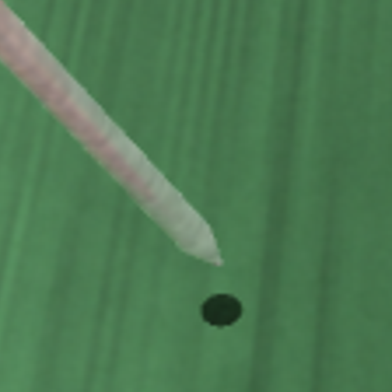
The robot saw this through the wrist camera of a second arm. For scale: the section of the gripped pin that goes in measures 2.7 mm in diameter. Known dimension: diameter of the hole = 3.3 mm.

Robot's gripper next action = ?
Tilt the gripped pin's top 24.6° right and 5.7° away from the camera, pivoting on its leading end. Move the gripped pin 1.0 mm away from the camera. Then guide it straight in.

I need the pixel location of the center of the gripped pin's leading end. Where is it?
(220, 264)

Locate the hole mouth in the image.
(221, 310)

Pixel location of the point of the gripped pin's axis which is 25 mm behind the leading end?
(40, 72)

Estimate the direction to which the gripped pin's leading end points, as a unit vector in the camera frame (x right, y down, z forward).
[0.42, 0.46, 0.79]

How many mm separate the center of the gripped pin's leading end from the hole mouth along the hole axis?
6.6 mm

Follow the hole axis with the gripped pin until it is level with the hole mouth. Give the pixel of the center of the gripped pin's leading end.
(225, 320)

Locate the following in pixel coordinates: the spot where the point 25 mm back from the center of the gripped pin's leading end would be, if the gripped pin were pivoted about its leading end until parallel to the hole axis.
(199, 8)
